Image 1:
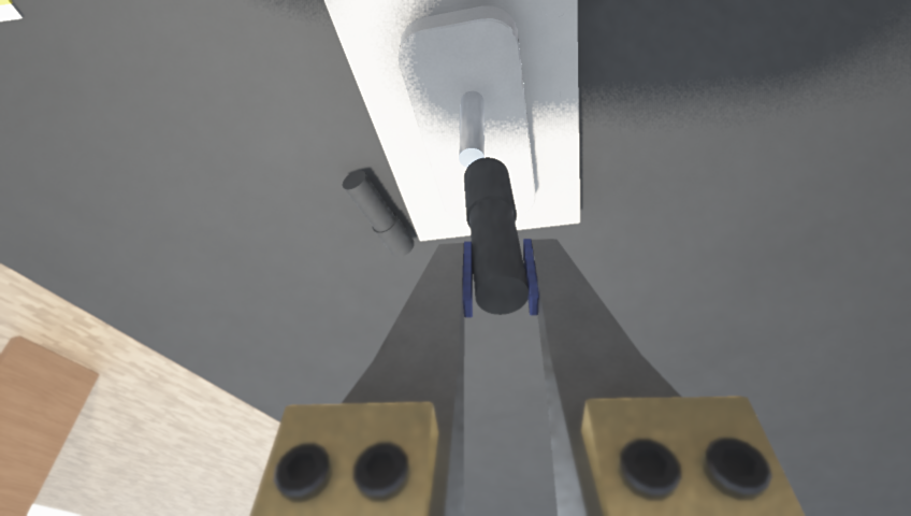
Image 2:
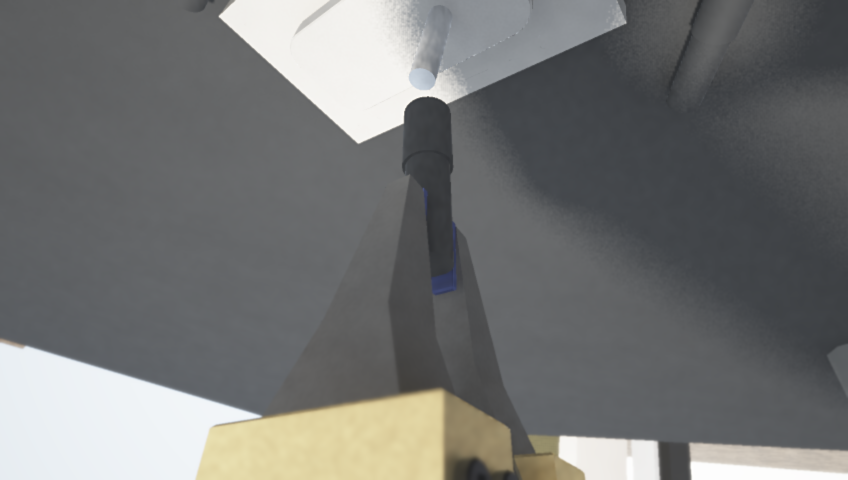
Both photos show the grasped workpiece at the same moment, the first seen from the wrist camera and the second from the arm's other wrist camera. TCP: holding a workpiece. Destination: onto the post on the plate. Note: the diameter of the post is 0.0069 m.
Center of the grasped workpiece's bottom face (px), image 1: (486, 176)
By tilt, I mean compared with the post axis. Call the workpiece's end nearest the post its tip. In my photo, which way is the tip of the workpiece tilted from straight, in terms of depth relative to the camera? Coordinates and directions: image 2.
Away from the camera
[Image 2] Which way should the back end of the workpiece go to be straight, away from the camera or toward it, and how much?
Away from the camera, 5 degrees.
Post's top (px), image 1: (471, 158)
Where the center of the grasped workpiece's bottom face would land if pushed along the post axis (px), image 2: (433, 89)
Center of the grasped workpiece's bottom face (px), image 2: (427, 114)
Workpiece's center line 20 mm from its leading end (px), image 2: (427, 176)
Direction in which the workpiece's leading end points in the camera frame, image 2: [0.00, -0.84, 0.54]
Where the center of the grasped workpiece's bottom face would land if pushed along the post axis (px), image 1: (485, 154)
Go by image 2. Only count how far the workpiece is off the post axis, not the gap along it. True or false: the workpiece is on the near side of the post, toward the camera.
False
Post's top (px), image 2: (421, 79)
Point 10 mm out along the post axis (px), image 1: (471, 184)
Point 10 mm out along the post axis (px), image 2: (413, 107)
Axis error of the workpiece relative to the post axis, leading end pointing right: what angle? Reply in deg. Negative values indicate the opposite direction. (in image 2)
-11
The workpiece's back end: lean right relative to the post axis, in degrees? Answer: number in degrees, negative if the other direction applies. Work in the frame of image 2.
11
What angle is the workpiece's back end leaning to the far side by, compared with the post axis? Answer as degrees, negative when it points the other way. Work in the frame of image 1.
-11
